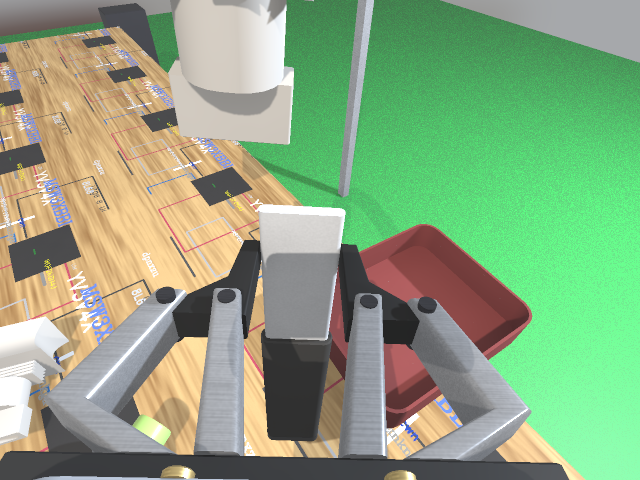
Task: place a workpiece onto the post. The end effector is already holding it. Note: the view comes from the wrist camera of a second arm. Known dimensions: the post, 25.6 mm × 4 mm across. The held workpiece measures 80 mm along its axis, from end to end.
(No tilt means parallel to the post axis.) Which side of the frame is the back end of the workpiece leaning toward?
Right

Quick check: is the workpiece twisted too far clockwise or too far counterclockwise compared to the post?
counterclockwise

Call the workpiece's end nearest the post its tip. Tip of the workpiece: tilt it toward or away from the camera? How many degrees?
Toward, 7°

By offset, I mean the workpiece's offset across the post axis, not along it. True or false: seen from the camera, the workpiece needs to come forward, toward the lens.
True

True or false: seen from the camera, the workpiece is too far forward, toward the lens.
False

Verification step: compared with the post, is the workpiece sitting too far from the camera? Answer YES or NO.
YES

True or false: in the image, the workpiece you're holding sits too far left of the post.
True

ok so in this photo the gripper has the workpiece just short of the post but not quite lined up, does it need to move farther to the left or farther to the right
farther to the right

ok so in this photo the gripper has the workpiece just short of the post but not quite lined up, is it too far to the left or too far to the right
too far to the left
